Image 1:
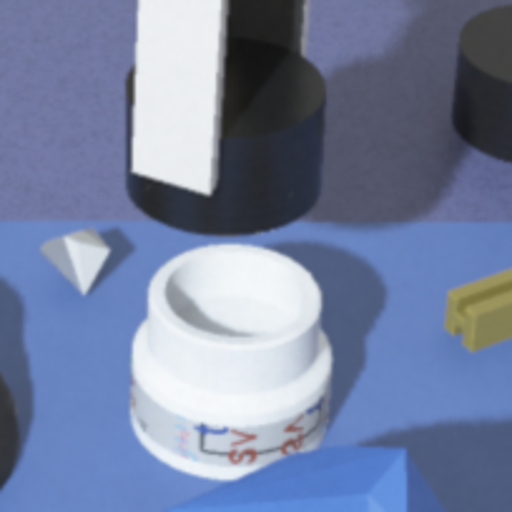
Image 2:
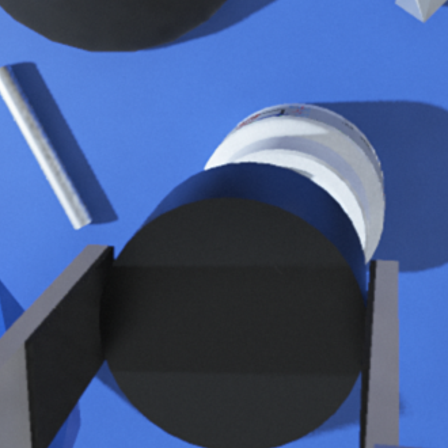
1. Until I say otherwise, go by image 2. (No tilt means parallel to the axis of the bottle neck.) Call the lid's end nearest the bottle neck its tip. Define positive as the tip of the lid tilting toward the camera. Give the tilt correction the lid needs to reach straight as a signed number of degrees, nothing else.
2.4

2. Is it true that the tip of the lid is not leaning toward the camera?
Yes

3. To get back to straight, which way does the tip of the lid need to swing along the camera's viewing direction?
Toward the camera

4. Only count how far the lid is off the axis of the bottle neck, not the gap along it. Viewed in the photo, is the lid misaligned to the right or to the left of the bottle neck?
Left

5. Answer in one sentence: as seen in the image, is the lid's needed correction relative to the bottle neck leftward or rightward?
Its needed correction is rightward.

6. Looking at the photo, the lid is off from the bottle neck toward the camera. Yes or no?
Yes

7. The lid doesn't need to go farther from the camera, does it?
Yes, it does.

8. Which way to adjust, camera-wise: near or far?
Far.
